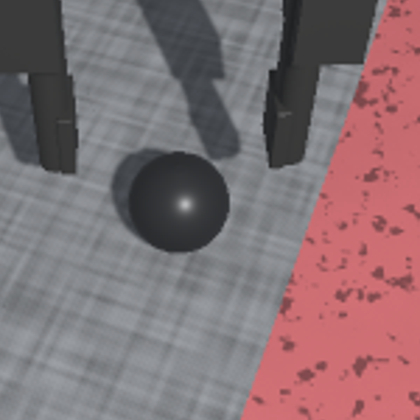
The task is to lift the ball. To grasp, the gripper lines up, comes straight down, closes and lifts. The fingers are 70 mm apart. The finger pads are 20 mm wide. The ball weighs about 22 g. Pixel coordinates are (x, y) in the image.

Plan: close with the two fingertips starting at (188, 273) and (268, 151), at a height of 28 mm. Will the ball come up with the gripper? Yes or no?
No
